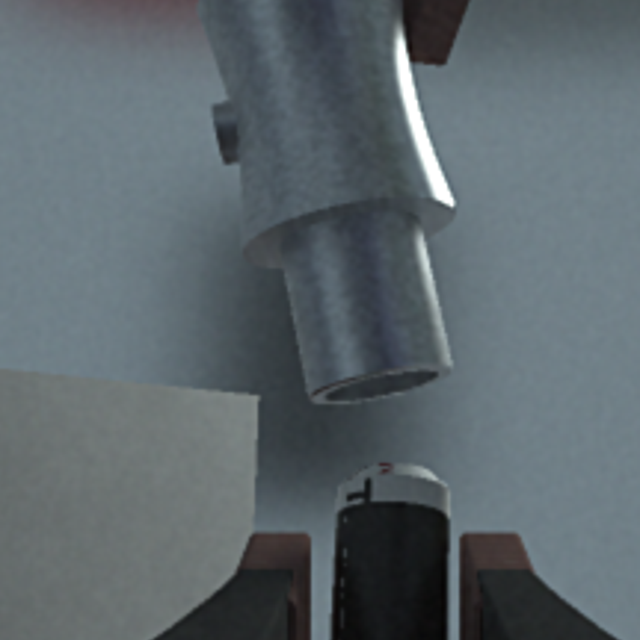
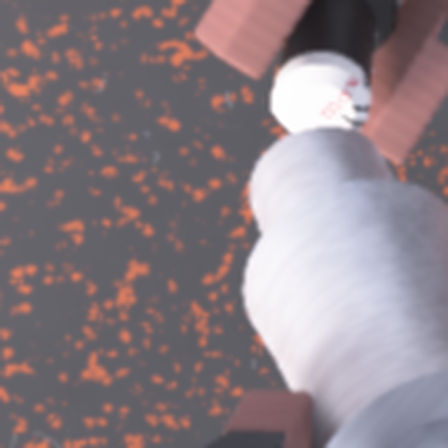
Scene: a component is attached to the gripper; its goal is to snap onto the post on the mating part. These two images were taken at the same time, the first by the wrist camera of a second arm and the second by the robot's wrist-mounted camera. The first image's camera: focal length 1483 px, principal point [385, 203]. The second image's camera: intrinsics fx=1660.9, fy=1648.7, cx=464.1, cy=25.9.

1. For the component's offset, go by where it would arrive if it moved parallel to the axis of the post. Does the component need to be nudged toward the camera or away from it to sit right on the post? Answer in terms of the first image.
Toward it
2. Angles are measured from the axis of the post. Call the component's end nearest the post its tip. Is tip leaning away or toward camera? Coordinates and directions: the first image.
away
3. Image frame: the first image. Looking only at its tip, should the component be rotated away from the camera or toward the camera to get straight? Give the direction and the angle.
Toward the camera, 12°
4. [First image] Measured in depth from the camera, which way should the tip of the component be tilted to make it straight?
Toward the camera
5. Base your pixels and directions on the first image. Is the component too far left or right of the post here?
left
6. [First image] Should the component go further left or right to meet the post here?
right
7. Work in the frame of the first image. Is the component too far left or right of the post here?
left
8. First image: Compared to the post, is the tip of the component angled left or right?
Right.
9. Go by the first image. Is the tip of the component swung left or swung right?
It's swung right.
